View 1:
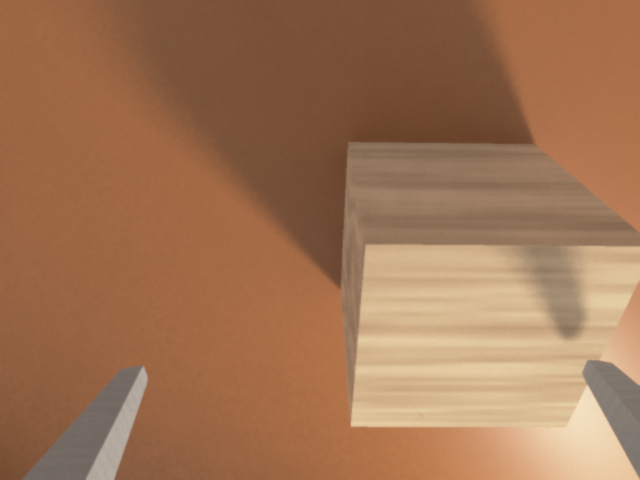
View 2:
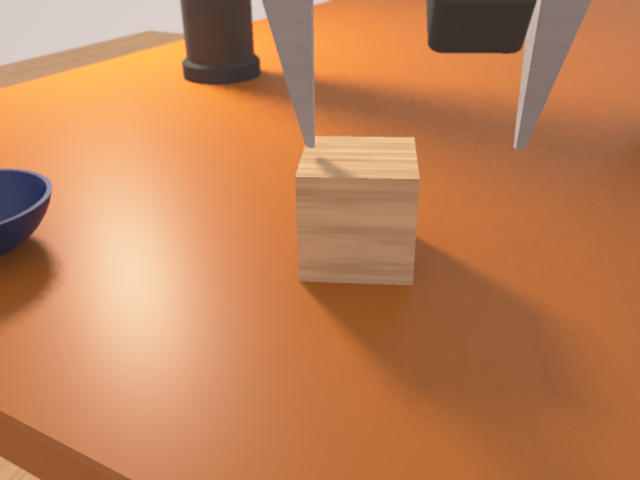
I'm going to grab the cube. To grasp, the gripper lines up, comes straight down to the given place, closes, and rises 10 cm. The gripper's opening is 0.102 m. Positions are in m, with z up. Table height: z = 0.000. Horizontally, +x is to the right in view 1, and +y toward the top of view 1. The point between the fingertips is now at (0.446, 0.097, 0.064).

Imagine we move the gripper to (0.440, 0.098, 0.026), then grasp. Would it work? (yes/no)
no
